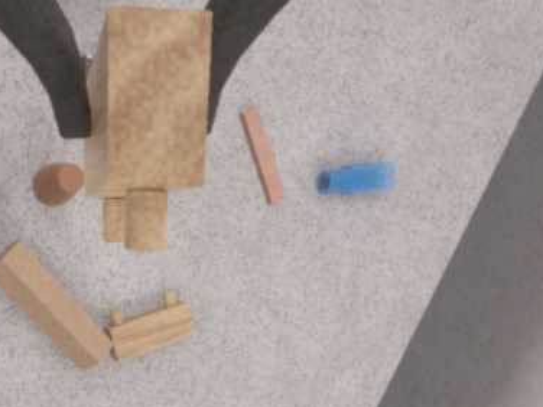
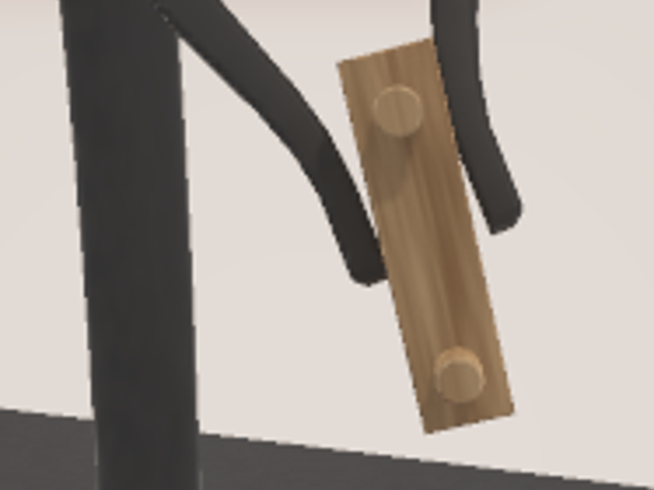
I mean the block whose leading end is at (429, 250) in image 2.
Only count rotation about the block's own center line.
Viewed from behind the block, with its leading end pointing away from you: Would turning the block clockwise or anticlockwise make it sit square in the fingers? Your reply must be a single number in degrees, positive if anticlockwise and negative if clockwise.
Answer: -8.5
